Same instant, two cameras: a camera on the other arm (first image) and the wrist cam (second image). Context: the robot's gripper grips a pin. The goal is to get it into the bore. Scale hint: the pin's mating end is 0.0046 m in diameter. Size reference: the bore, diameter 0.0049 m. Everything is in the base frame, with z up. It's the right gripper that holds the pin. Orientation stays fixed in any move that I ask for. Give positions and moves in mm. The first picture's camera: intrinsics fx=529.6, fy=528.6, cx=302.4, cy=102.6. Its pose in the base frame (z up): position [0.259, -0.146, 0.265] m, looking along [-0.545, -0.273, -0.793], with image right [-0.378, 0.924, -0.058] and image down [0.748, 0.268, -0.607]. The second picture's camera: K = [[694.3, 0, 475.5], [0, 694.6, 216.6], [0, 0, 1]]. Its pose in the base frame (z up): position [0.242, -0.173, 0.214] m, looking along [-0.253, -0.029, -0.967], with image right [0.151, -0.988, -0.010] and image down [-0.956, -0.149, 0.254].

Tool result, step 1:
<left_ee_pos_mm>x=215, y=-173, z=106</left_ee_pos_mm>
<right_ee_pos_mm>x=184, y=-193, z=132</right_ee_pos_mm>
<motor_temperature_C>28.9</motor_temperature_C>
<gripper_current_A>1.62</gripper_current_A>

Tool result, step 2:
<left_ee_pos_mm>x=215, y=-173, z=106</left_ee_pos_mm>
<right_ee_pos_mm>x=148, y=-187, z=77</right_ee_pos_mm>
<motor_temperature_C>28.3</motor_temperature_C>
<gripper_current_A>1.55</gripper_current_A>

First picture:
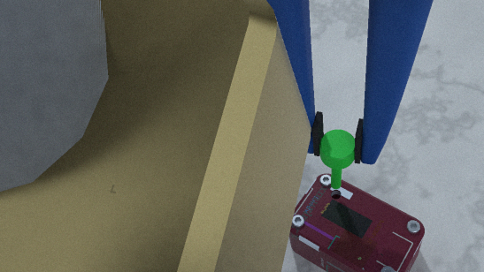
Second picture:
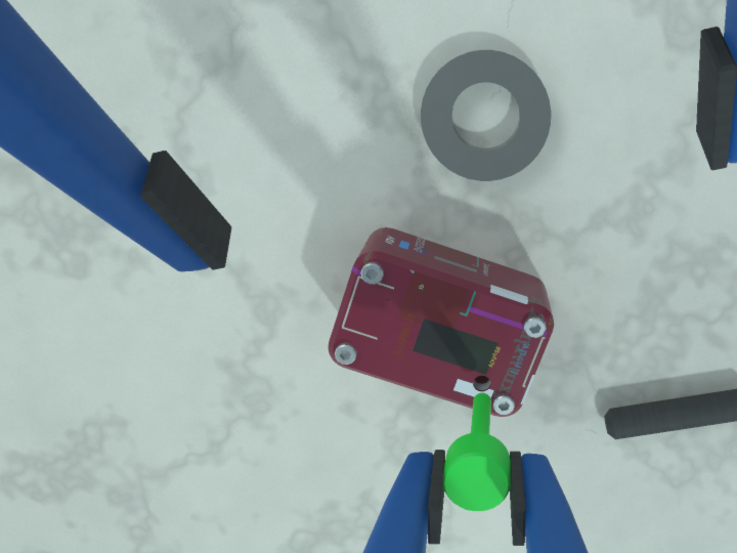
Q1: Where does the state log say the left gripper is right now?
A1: x=215, y=-173, z=106
